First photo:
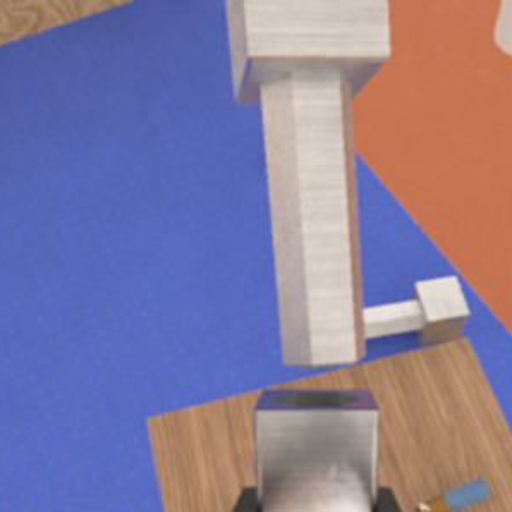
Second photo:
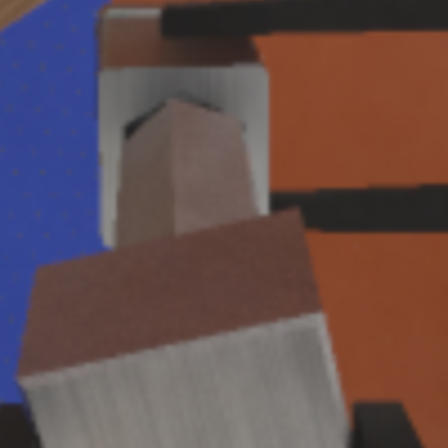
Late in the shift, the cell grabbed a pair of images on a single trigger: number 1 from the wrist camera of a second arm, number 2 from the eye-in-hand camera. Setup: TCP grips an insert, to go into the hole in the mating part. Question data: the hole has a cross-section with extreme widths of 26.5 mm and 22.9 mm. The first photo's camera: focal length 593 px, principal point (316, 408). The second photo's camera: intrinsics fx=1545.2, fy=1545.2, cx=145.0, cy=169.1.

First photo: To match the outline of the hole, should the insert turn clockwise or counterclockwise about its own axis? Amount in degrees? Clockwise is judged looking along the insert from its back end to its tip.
13° clockwise
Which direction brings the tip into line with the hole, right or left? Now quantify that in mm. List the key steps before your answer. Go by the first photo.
Tip at (325, 362), hole at (316, 398)
Gap along the axis ≈ 11.2 mm
Pushed straight in, it lands at (325, 399)
Its miss has a component of 8.3 px right
Scale that way ≈ 3.29 px/mm
Offset = 8.3 / 3.29 = 2.5 mm
Answer: 2.5 mm left
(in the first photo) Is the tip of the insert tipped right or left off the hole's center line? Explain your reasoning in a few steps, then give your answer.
Tip at (325, 362)
50 mm back along its center line: (313, 186)
If it were straight, that would be at (325, 185)
The difference has a component of 12.6 px left
At about 3.55 px/mm, that's 12.6 / 3.55 = 3.5 mm
Its back end leans asin(3.5 / 50) = 4° that way, so its tip points right
Answer: right
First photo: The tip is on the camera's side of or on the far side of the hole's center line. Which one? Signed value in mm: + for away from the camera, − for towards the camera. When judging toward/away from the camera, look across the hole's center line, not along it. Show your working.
The first photo: tip at (325, 362), hole at (316, 398)
The second photo: tip at (188, 161), hole at (184, 158)
Let g be the gap along the axis, d the offset away from the first photo's camera, and s the offset to the right in the first photo
s ≈ 2.5 mm
In the first photo it looks 10.9 mm out along the axis: 0.98 g + 0.21 d = 10.9
In the second photo it looks 0.6 mm across the axis (right is positive): -0.99 d + 0.13 s = 0.6
Solving: g = 11.2 mm, d = -0.3 mm
Answer: -0.3
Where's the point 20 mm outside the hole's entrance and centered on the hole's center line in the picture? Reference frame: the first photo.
(316, 333)
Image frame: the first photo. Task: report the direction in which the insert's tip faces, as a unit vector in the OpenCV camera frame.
[0.07, 0.98, 0.20]
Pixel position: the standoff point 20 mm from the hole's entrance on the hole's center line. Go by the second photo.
(188, 189)
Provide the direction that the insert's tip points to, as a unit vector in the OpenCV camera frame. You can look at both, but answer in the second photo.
[0.01, -0.34, 0.94]
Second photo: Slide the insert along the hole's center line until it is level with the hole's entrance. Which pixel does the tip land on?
(185, 145)
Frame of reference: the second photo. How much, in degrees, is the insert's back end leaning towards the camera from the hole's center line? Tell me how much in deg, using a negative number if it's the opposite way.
-4
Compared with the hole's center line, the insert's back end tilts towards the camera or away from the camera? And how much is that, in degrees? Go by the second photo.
4° away
